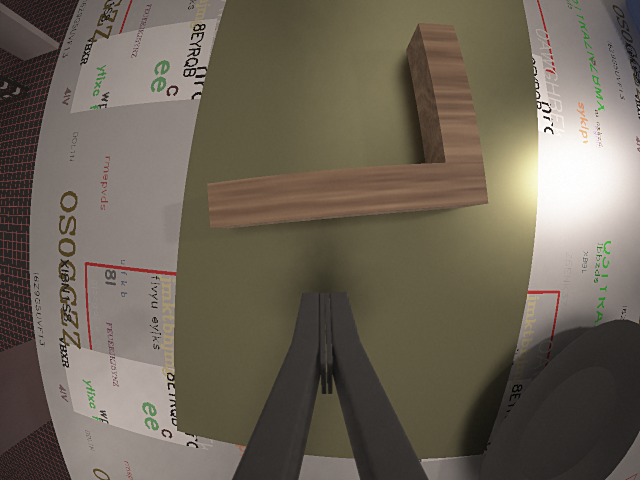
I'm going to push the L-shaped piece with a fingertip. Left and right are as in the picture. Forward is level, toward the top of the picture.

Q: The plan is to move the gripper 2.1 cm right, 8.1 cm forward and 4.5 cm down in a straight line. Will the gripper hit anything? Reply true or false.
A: false
